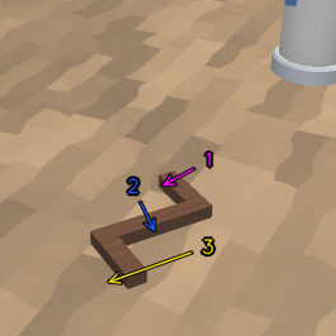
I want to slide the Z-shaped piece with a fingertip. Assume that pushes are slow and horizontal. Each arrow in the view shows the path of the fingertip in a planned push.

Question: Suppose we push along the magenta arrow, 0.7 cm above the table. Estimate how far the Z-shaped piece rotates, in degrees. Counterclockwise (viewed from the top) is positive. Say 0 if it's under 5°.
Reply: 10
